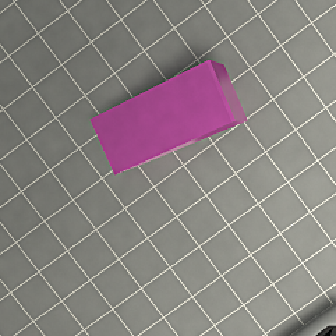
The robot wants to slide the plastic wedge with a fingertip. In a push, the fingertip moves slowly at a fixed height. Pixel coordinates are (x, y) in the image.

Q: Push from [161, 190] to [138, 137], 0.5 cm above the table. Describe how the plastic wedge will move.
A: It slides, and turns clockwise by about 25° (seen from above).

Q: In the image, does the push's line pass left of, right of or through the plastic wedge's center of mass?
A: Left of it

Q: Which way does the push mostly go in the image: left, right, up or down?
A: up
